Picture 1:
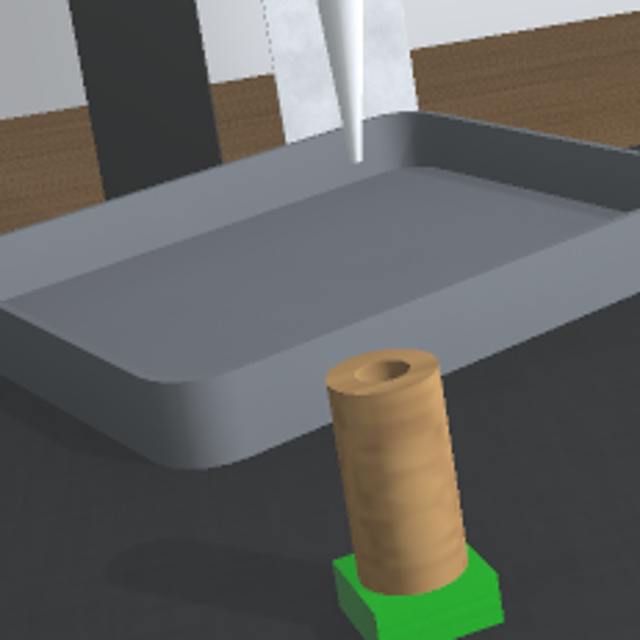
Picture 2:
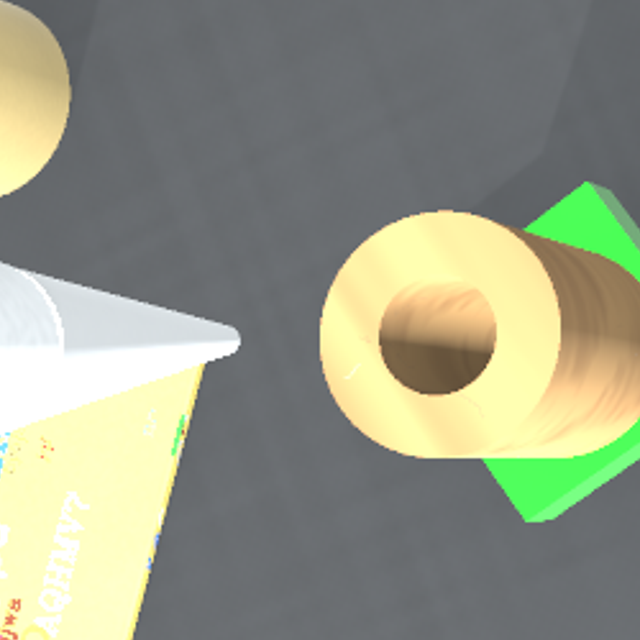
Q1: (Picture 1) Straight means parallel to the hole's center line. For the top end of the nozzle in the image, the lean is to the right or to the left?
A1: right
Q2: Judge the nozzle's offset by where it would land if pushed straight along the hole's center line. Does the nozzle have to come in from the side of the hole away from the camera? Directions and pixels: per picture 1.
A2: No
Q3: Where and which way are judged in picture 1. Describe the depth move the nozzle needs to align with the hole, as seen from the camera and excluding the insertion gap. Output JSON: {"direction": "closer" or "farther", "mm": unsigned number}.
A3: {"direction": "farther", "mm": 3}
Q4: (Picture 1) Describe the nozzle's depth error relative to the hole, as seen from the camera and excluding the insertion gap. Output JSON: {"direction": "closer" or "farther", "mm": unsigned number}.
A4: {"direction": "closer", "mm": 3}
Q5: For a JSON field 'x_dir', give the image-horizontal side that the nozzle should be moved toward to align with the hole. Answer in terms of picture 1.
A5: left
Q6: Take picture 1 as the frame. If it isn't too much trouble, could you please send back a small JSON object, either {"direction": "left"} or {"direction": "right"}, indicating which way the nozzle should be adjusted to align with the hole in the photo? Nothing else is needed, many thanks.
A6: {"direction": "left"}
